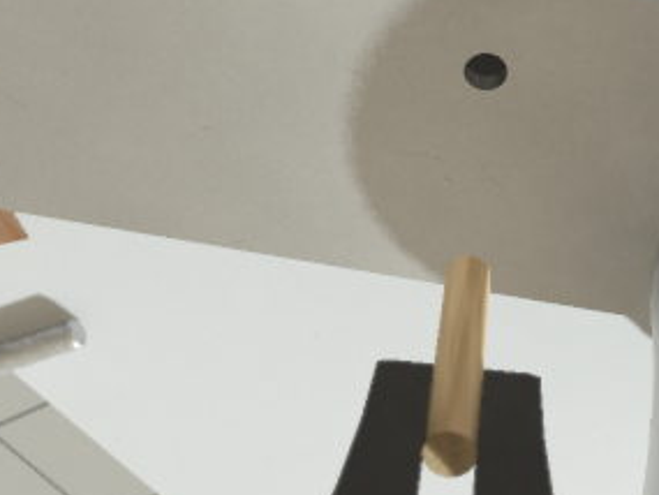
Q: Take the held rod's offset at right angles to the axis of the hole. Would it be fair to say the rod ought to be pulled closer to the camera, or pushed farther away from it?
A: pulled
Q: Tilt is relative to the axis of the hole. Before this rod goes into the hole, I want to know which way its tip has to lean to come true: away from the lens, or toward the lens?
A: Toward the lens
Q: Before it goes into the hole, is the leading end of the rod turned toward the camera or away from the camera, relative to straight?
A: away
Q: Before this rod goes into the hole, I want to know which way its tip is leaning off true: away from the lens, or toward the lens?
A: Away from the lens
